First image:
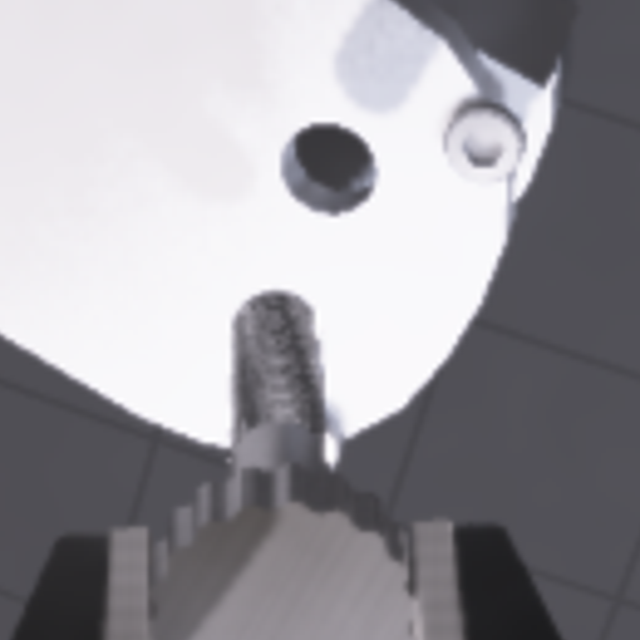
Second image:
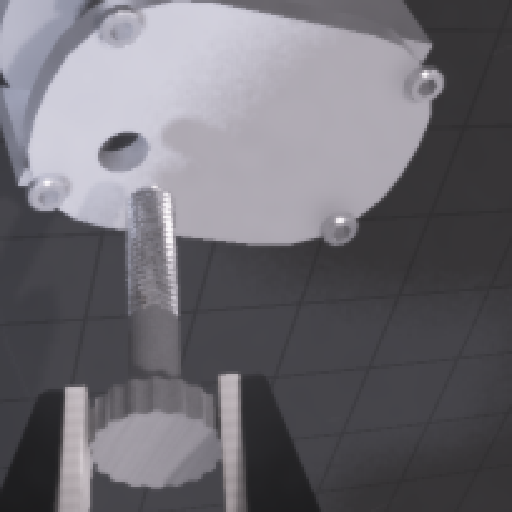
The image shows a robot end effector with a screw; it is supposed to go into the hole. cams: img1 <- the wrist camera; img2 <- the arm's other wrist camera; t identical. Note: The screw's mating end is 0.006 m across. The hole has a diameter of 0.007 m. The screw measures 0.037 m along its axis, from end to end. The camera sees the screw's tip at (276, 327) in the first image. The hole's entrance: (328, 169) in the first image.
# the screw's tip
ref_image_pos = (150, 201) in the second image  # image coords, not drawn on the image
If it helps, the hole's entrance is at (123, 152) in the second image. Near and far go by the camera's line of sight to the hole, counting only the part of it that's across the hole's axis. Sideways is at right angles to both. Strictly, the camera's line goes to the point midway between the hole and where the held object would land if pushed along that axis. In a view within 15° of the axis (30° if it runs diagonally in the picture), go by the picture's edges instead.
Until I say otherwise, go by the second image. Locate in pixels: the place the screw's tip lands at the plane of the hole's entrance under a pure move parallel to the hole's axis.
(120, 123)
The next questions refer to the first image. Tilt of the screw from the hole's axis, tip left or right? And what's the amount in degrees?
left, 12 degrees
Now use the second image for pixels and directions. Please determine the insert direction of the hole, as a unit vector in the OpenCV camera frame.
[-0.26, -0.64, 0.72]
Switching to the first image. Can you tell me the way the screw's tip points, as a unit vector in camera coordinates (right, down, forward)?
[0.00, -0.22, 0.97]
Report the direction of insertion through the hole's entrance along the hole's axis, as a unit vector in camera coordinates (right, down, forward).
[0.24, -0.23, 0.94]
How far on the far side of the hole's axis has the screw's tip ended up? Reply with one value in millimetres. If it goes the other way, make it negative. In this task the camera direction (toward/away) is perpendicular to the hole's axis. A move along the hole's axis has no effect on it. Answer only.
5
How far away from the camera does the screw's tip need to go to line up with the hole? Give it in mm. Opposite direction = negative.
-5
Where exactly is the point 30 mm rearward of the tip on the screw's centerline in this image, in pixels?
(281, 553)
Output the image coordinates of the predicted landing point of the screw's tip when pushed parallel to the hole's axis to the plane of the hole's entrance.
(327, 236)
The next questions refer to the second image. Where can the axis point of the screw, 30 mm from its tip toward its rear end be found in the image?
(155, 396)
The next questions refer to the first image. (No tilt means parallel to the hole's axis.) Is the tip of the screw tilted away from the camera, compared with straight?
Yes
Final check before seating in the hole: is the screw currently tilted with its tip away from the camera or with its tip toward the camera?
It is tilted with its tip 7° away from the camera.
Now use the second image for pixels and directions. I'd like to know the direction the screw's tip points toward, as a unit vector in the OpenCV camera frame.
[-0.02, -0.68, 0.73]
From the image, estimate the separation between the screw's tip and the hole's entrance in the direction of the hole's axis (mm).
15 mm
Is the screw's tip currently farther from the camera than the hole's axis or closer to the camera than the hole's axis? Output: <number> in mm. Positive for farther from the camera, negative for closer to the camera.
-5
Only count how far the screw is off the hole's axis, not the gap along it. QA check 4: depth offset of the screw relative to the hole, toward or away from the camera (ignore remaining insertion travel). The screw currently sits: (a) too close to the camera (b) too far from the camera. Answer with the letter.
a
